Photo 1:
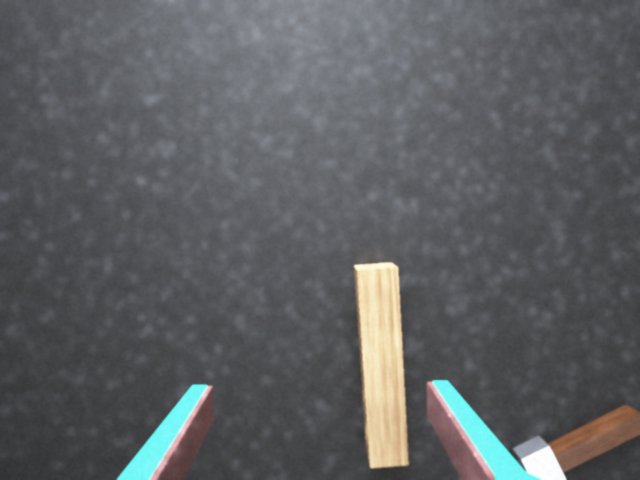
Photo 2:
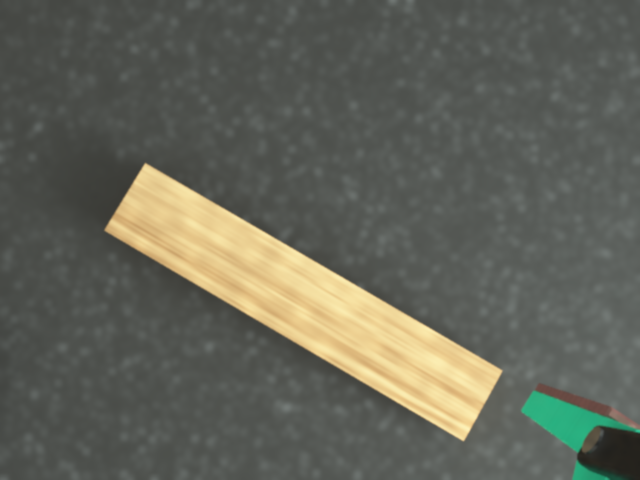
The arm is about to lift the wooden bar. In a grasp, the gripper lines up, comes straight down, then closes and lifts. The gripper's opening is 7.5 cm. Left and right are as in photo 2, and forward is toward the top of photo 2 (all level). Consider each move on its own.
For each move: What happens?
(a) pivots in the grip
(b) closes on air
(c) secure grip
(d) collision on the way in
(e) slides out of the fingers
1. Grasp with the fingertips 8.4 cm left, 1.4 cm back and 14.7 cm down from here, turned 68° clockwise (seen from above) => d
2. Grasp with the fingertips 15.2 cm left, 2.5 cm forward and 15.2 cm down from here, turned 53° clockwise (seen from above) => d
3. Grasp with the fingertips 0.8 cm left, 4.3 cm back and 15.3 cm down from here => c
